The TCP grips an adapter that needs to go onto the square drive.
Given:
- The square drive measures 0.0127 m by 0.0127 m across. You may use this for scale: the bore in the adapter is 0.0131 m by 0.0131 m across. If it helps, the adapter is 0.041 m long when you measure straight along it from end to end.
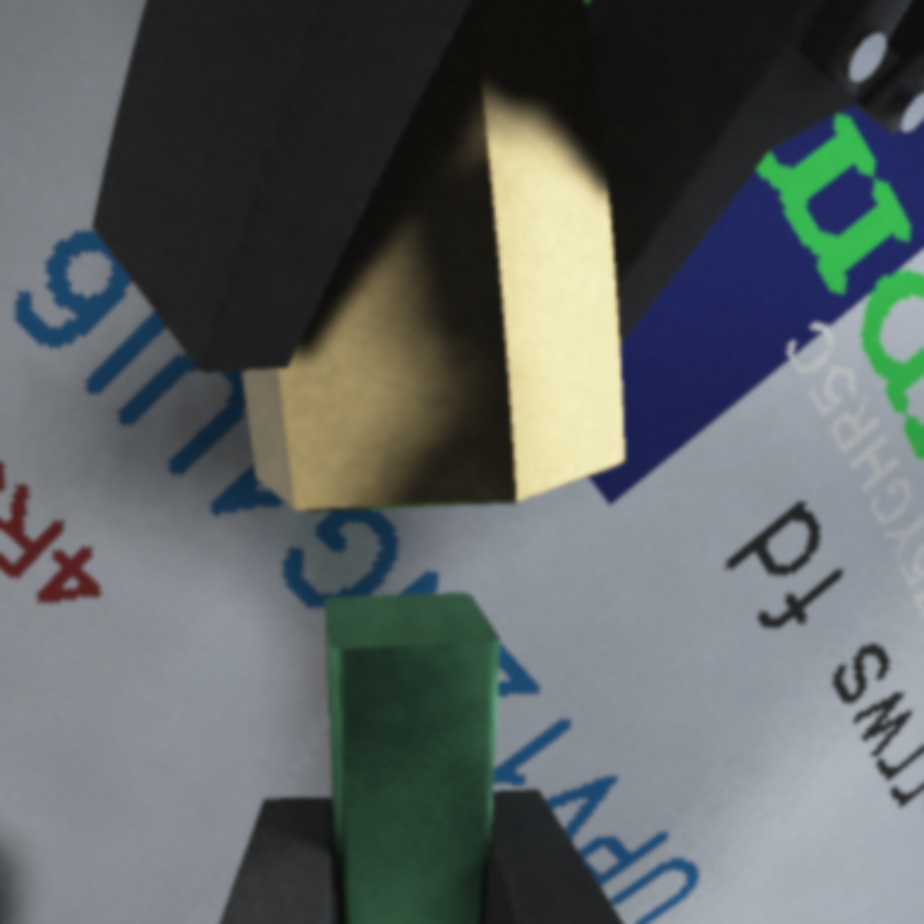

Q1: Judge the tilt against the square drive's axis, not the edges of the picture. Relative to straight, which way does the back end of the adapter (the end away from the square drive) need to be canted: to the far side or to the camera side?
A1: Far side

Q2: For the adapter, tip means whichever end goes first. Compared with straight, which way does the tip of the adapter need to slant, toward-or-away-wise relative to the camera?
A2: Toward the camera

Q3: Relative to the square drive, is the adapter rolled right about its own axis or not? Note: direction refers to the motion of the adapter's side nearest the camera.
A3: yes

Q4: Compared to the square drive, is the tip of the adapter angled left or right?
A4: Right.

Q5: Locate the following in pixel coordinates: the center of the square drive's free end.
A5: (406, 617)

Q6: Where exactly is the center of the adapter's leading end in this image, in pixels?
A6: (434, 470)

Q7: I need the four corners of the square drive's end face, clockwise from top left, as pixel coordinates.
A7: (324, 597), (469, 592), (502, 641), (331, 649)

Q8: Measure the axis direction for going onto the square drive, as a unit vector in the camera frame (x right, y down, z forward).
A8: [0.02, 0.93, 0.37]

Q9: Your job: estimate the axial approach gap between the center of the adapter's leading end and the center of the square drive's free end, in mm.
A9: 11.8 mm

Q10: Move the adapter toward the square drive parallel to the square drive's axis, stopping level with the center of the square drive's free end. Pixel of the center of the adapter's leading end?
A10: (433, 615)

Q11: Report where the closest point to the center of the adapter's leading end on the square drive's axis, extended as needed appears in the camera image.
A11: (406, 471)

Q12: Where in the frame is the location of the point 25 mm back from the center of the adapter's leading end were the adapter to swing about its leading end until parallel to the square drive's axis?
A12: (431, 146)
